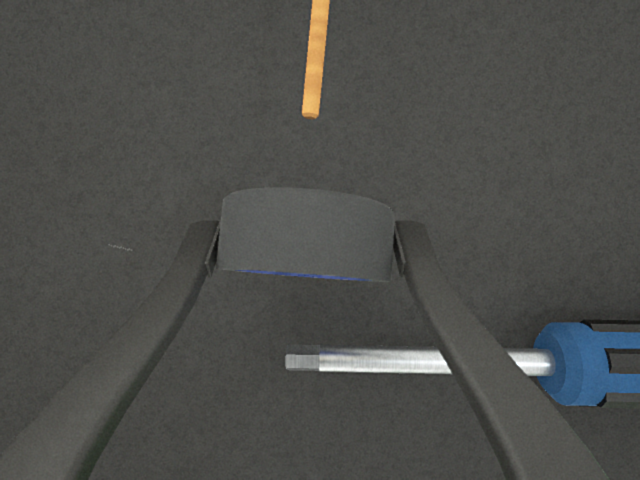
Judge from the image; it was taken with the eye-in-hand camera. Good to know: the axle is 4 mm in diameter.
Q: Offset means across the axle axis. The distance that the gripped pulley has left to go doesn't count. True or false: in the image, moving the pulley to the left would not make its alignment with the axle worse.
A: True

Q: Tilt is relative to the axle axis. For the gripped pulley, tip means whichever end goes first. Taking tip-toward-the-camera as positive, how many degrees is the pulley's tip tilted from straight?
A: -9 degrees
